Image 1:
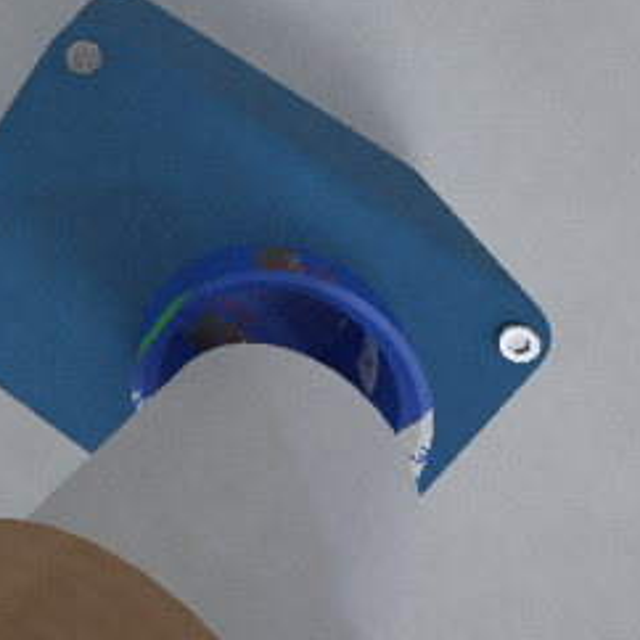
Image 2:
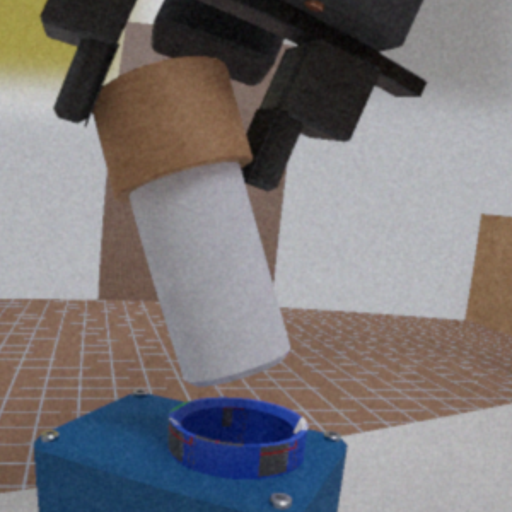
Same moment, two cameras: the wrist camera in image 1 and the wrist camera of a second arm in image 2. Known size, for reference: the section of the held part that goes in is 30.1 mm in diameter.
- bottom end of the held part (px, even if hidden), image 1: (281, 467)
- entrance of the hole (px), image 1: (276, 406)
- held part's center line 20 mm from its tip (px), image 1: (229, 555)
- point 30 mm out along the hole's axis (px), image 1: (309, 580)
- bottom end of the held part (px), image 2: (239, 369)
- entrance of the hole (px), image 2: (238, 419)
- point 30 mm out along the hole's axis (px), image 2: (248, 312)
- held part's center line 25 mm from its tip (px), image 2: (212, 280)
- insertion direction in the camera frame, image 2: [-0.12, 0.95, 0.29]
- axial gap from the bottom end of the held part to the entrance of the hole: 1.40 cm
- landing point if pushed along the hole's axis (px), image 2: (234, 418)
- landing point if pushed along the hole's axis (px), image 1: (269, 399)
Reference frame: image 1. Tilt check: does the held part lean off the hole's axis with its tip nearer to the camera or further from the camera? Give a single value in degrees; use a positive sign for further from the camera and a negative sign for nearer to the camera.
12
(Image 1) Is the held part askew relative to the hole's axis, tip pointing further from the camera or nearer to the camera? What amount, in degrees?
12 degrees further
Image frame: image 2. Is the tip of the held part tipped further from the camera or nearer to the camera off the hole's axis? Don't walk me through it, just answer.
nearer
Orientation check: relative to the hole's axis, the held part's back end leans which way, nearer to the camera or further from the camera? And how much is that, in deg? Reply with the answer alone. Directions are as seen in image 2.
4 degrees further
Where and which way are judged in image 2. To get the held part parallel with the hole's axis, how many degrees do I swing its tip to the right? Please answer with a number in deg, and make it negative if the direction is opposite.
-22
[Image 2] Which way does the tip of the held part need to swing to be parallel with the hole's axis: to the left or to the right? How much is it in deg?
22 degrees left
